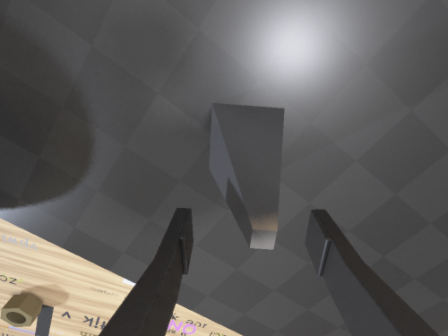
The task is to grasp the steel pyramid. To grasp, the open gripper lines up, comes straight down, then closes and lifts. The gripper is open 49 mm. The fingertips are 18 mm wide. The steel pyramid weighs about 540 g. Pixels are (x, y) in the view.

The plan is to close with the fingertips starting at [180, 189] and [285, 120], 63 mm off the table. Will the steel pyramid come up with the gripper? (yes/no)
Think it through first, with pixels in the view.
Way in: clear.
The fingers overlap it by 12 mm from their tips.
They meet a corner or a slope.
That's too steep for friction to hold.
Answer: no
